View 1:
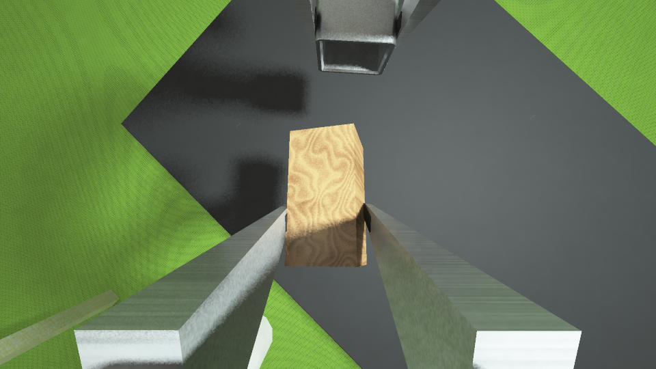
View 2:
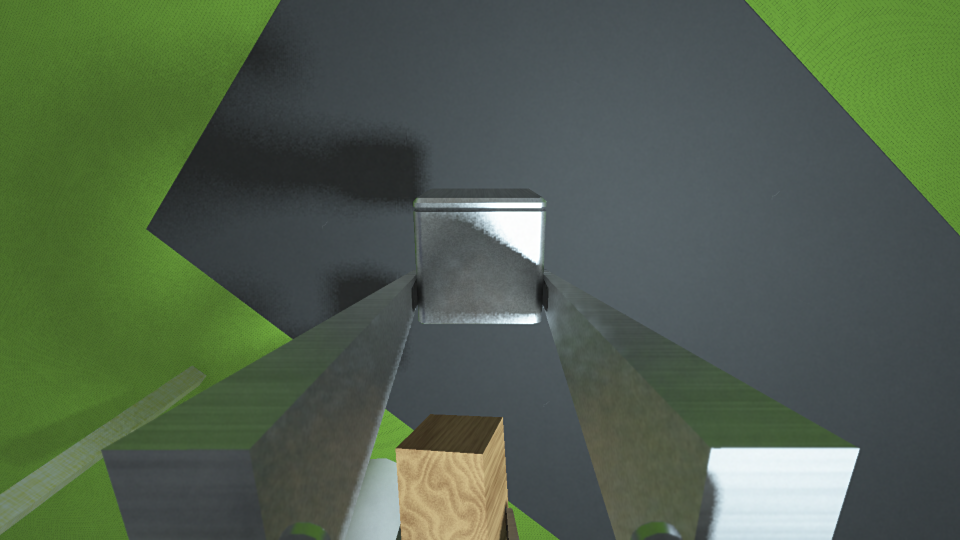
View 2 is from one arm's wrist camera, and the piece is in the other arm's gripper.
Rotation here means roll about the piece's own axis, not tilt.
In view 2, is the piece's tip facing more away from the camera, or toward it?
Toward
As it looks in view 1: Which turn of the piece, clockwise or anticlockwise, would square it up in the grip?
Clockwise
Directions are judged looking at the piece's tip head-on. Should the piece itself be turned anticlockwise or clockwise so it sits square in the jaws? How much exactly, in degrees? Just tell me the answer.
15 degrees anticlockwise
